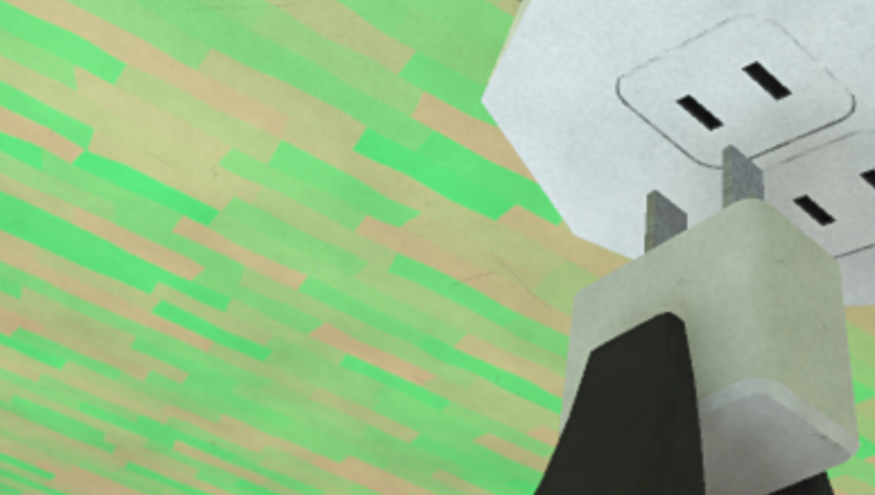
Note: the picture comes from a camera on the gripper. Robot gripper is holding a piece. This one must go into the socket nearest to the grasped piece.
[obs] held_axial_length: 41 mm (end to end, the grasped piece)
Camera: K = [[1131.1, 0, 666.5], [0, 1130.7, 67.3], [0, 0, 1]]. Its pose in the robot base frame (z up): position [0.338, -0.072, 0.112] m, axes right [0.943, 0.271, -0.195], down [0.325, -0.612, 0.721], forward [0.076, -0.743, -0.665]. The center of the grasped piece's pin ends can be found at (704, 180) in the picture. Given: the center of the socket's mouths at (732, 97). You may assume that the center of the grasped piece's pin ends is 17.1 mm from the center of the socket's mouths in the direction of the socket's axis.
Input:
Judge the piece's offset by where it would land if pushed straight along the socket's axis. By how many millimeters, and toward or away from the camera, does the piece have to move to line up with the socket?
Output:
2.5 mm away from the camera.
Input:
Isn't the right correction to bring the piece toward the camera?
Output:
No
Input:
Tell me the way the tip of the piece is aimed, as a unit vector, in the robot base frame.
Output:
[-0.13, -0.16, -0.98]
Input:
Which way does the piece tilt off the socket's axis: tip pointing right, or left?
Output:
left
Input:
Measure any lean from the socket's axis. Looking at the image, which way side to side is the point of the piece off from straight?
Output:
Left
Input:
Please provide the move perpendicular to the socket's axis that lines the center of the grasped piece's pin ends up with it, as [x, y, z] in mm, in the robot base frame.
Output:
[1.8, -2.2, 0.0]
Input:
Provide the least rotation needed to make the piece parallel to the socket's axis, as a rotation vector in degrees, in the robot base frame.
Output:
[9, -7, 0]
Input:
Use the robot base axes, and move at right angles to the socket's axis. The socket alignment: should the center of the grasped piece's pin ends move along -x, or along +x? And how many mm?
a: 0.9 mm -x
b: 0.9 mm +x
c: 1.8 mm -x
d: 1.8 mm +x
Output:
d
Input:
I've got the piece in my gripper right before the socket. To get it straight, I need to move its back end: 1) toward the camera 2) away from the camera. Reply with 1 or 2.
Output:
2
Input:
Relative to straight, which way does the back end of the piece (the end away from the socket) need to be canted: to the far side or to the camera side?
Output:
Far side
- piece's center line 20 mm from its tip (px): (704, 306)
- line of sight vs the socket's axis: 49°
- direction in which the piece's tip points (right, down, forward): [0.03, -0.65, 0.76]
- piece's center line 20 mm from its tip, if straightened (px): (674, 315)
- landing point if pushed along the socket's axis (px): (725, 83)
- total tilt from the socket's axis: 12°
